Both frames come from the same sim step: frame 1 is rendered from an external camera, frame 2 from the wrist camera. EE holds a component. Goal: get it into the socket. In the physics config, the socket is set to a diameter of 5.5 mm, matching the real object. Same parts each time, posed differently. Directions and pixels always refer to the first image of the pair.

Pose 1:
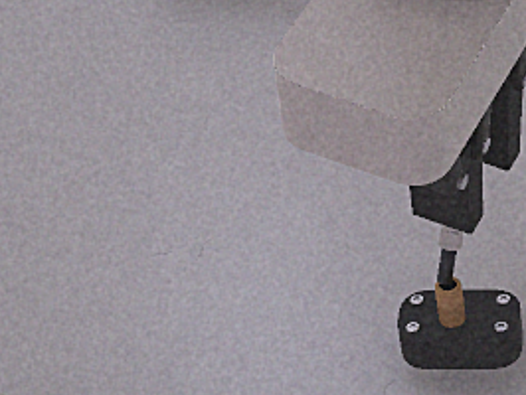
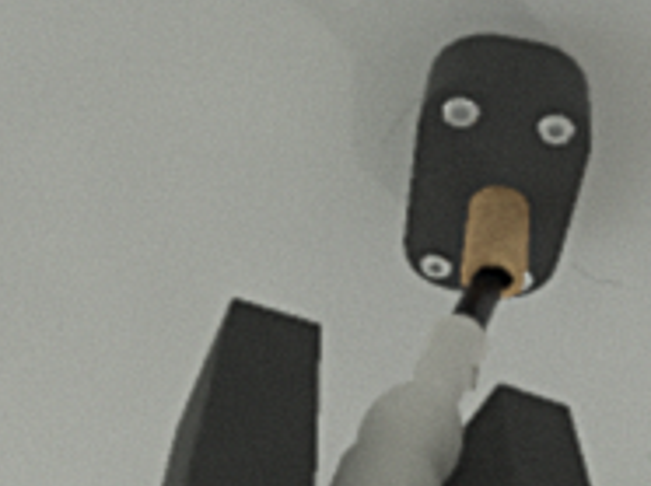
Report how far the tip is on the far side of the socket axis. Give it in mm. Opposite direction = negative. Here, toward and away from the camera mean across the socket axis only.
1.0
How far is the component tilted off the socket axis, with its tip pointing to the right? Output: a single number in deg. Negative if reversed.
-14.1

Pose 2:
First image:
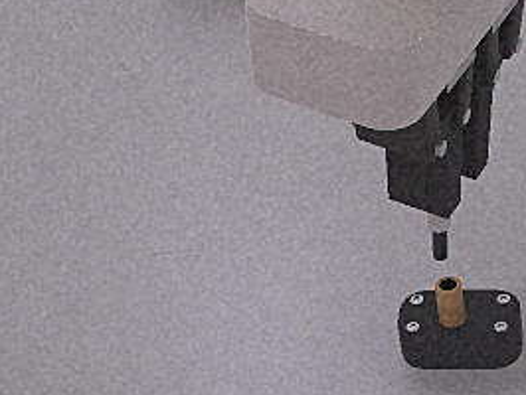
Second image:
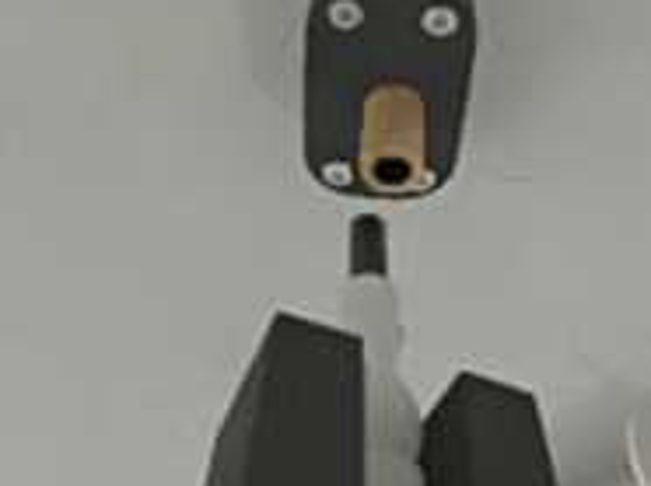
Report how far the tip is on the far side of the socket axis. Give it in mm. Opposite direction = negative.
3.0
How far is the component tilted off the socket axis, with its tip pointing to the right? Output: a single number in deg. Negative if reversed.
-3.6

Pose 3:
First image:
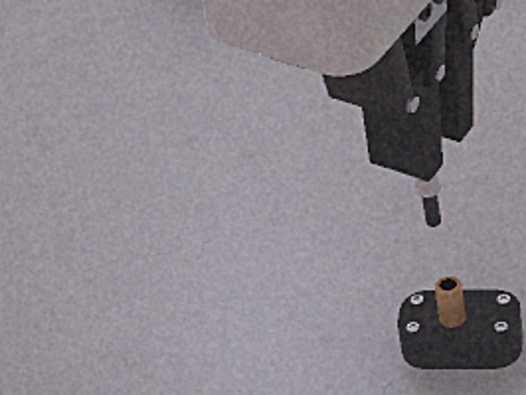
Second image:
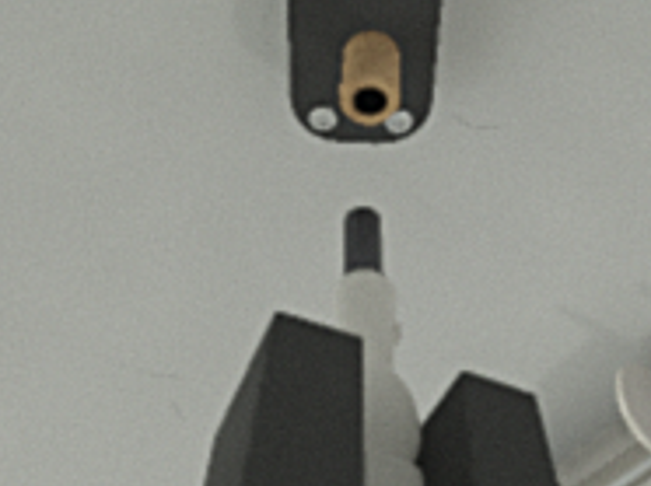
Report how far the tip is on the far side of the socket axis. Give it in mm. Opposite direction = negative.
0.8
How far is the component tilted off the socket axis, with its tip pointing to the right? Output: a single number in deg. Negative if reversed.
1.1

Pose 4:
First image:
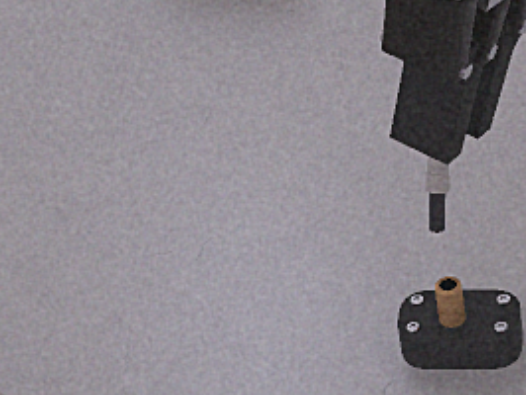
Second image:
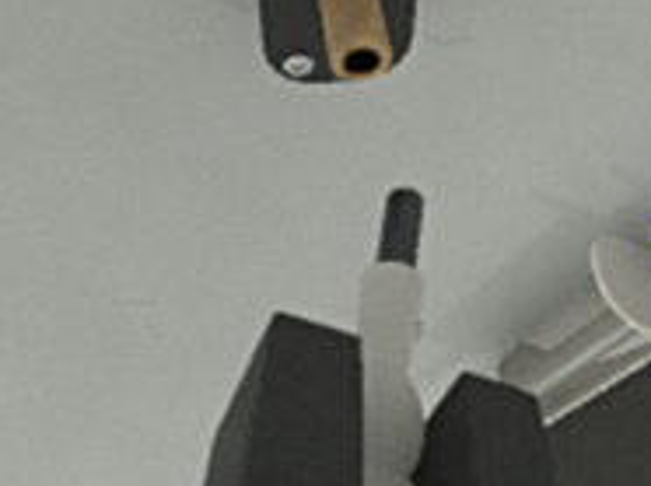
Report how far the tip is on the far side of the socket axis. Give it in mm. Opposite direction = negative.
-1.9
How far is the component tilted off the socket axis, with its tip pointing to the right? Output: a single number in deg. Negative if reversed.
-7.8
